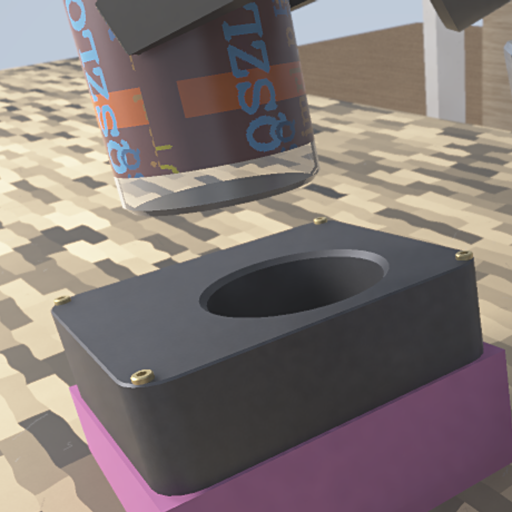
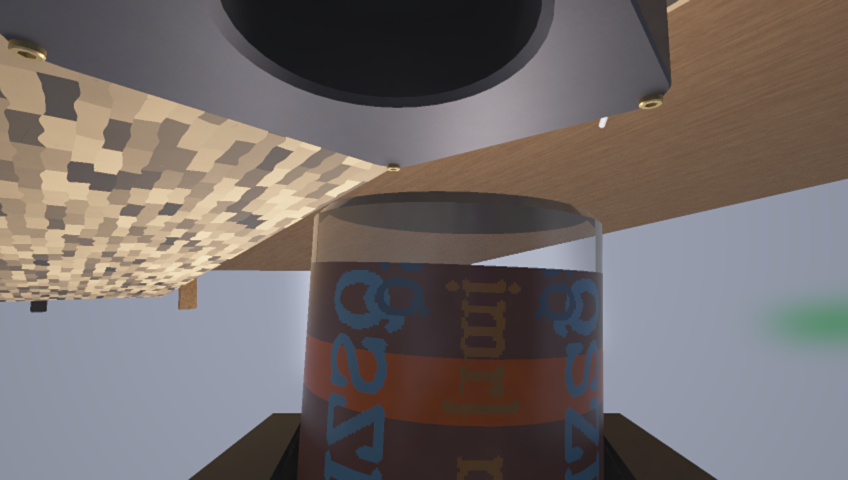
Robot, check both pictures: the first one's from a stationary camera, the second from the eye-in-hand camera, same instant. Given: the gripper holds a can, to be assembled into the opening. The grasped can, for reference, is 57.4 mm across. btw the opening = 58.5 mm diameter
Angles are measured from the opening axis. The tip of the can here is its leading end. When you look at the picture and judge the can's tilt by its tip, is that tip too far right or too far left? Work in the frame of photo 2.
The tip is too far right.

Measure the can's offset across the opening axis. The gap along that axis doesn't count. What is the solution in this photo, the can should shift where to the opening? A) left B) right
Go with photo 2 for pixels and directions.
A

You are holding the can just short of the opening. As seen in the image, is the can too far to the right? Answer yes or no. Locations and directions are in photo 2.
Yes

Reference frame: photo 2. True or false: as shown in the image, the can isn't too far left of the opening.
True

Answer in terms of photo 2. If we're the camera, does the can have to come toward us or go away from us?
toward us

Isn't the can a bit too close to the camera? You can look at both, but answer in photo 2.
No
